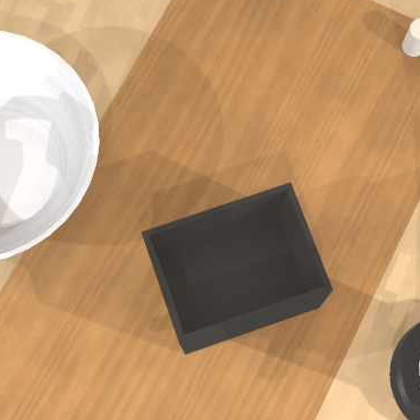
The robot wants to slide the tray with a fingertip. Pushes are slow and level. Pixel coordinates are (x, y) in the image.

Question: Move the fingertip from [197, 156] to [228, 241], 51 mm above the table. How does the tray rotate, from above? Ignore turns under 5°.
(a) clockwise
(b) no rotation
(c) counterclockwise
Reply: b
